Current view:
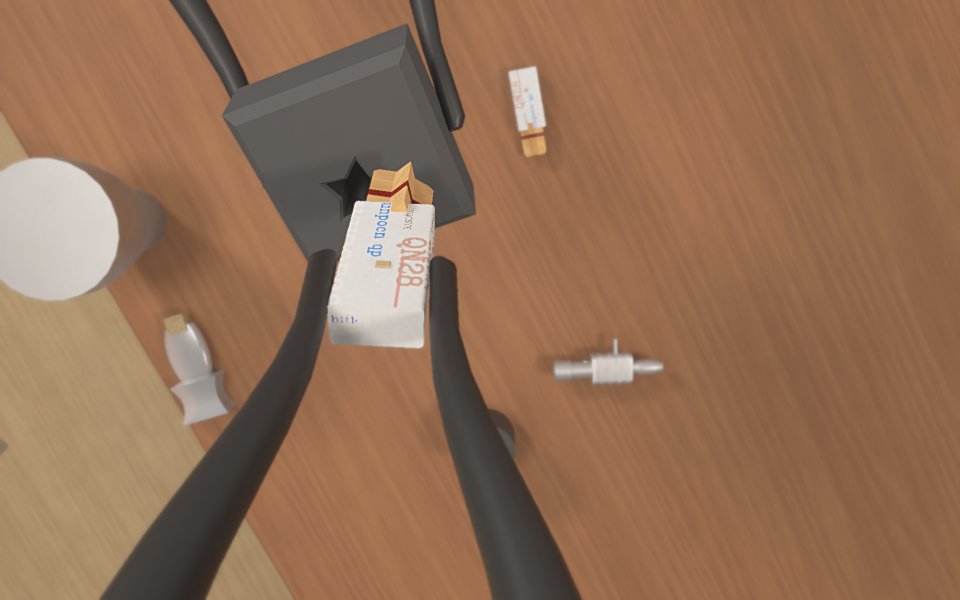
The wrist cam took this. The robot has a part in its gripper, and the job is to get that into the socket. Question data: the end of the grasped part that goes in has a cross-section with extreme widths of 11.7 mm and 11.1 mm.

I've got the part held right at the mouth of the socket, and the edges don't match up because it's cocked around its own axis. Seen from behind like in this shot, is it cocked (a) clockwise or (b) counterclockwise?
a

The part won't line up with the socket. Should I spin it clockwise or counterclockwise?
Spin it 23° counterclockwise.

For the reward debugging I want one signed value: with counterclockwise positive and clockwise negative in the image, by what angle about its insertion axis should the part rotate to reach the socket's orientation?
23°

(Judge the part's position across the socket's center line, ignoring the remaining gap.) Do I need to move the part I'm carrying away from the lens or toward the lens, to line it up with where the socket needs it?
I need to move it away from the lens.

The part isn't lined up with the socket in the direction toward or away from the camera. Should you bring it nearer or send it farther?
Farther

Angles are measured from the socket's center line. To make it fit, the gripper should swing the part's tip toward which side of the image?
Left

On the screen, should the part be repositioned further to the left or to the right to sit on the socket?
It should be repositioned further to the left.

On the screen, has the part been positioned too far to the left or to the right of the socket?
It has been positioned too far to the right.

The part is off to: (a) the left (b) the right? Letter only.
b

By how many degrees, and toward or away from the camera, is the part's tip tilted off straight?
2 degrees, toward the camera.
